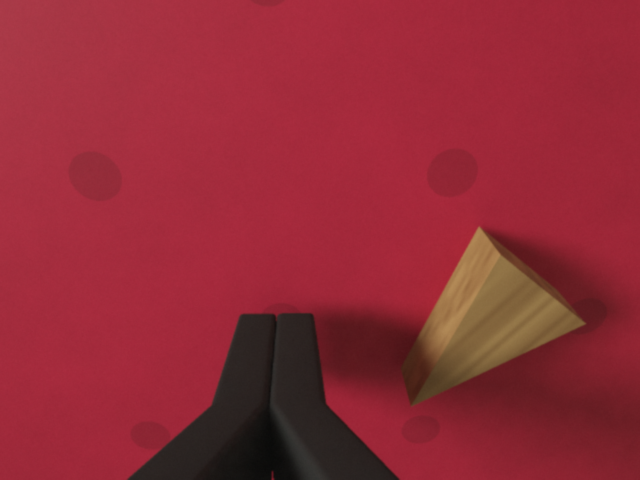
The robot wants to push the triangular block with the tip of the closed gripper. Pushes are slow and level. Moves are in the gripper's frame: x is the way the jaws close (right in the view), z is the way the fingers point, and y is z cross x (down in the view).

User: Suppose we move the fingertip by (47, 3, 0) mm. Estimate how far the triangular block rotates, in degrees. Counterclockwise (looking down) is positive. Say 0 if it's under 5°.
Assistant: 29

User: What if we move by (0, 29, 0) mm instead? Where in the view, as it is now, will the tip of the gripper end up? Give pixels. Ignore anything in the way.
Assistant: (281, 430)
